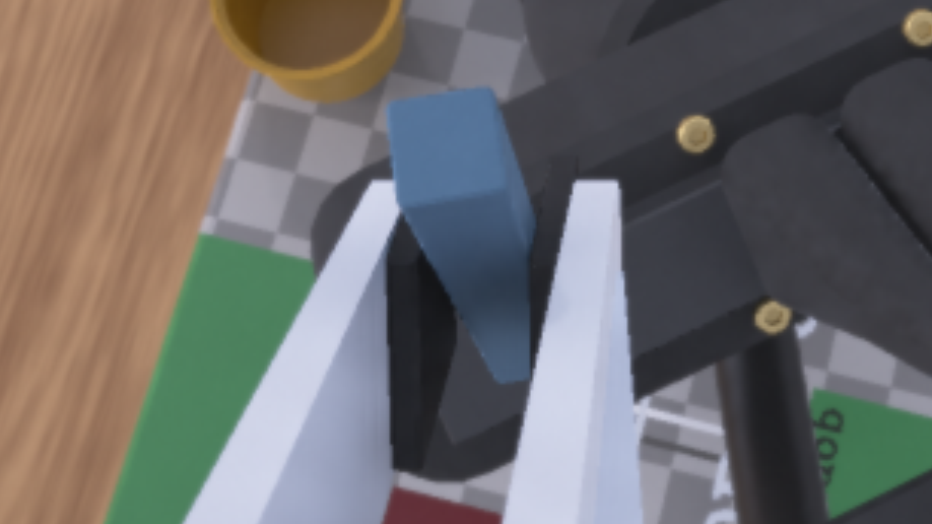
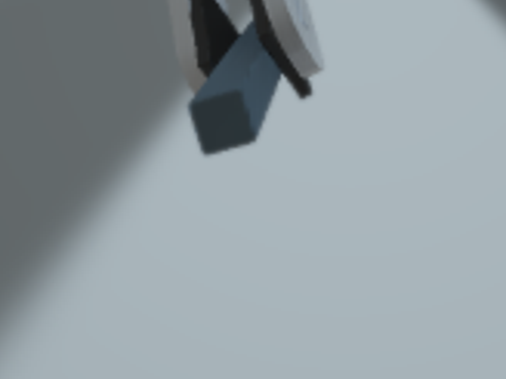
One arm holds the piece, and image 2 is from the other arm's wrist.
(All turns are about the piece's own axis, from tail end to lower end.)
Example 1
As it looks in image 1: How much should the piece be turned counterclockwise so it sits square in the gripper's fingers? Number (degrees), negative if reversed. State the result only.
-10
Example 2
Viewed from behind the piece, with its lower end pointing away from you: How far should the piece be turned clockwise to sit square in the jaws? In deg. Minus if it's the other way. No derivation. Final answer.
10
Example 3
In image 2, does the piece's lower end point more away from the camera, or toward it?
Toward
